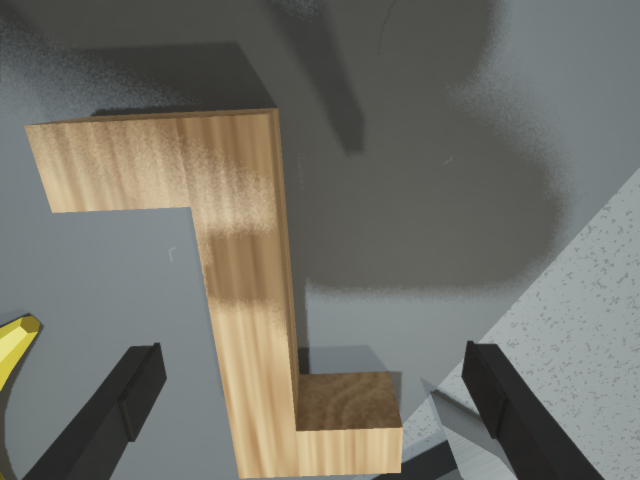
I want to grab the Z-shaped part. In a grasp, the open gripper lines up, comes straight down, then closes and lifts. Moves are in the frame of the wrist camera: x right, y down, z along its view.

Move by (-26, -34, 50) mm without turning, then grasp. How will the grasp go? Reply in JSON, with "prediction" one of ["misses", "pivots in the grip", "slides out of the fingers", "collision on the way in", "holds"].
{"prediction": "holds"}
